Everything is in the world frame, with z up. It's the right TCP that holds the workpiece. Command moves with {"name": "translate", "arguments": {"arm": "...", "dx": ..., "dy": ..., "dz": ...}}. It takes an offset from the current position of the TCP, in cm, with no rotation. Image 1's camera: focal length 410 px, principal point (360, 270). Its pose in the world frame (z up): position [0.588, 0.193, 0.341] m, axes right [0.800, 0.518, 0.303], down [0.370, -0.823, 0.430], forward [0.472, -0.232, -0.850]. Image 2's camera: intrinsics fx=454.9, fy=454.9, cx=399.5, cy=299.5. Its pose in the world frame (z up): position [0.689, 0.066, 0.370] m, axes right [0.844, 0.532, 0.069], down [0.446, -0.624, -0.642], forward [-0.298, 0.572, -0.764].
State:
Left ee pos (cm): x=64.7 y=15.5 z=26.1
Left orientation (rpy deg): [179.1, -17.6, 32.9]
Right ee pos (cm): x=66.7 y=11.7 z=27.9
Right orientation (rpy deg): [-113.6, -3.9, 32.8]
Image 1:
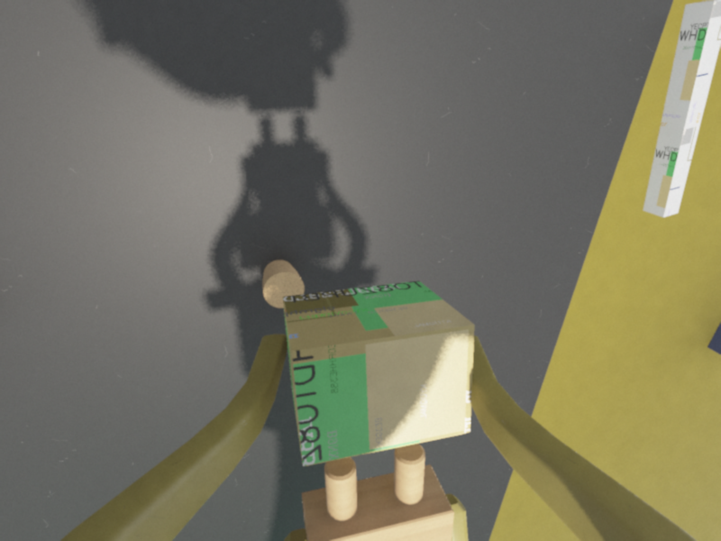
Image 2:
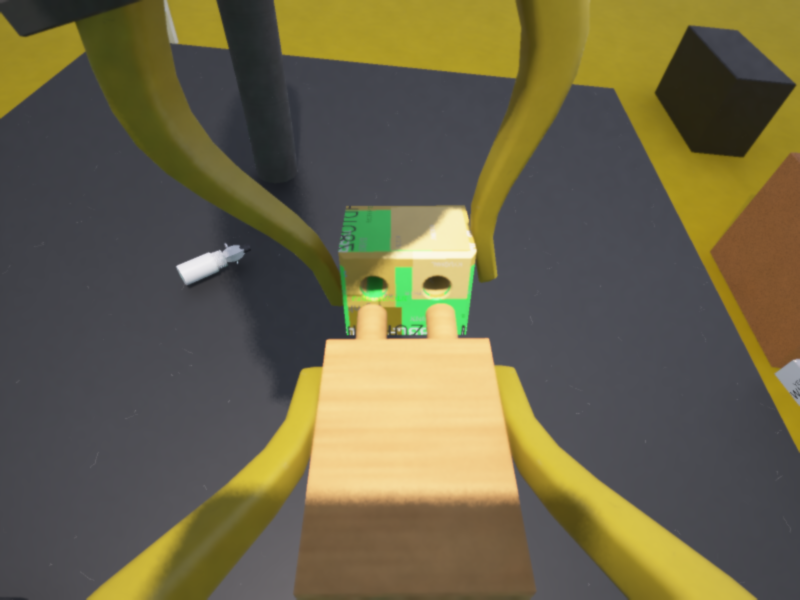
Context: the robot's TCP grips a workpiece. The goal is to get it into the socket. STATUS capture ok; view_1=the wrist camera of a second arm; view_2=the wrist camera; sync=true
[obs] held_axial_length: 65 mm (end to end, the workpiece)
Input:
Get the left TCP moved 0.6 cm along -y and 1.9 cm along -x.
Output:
{"name": "translate", "arguments": {"arm": "left", "dx": -1.9, "dy": -0.6, "dz": 0.0}}

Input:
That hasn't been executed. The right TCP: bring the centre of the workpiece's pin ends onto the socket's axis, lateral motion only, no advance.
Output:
{"name": "translate", "arguments": {"arm": "right", "dx": 0.0, "dy": 0.0, "dz": 0.0}}
